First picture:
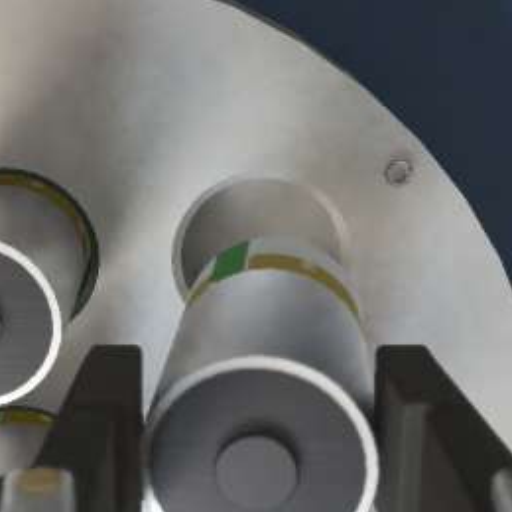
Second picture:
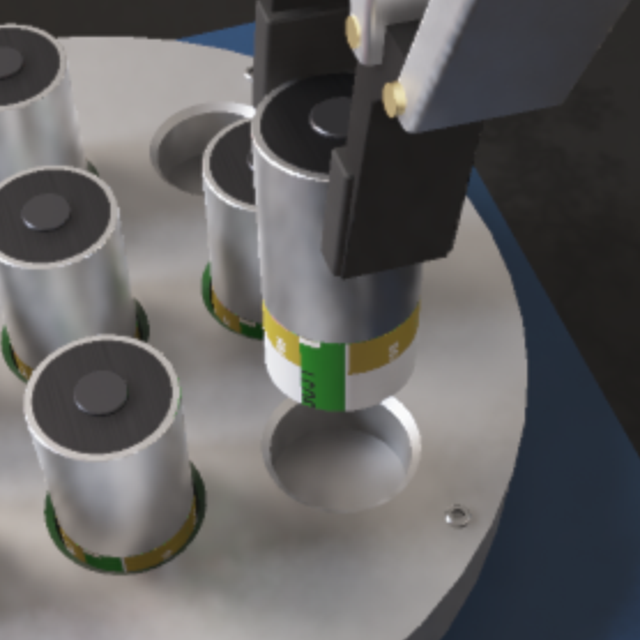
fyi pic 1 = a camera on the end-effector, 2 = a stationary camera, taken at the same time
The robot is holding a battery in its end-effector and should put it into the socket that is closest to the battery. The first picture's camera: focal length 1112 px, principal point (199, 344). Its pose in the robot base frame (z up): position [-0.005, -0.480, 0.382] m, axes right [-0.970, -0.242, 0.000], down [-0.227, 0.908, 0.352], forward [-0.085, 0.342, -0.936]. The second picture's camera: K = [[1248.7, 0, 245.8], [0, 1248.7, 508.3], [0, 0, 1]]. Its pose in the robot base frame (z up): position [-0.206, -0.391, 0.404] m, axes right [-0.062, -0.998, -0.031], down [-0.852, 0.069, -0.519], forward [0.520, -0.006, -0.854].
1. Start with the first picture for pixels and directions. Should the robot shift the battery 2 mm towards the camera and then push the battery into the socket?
Not yet. Swing the battery's tail end 6° right, pivoting on its tip. Then make that move, and push it straight in.
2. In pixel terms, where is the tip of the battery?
(273, 321)
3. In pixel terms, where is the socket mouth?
(261, 259)
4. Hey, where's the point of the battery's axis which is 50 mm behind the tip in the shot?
(260, 435)
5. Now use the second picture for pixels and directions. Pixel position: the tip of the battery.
(340, 355)
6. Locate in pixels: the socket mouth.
(340, 444)
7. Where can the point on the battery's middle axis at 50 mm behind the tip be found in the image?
(341, 171)
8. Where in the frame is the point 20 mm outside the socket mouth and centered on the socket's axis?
(343, 396)
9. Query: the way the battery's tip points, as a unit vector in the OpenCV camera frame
[0.06, 0.60, 0.80]
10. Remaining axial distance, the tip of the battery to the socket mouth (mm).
36 mm
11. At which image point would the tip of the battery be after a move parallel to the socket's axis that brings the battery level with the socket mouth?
(335, 447)
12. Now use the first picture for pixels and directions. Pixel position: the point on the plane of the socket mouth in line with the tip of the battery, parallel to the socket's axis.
(263, 266)
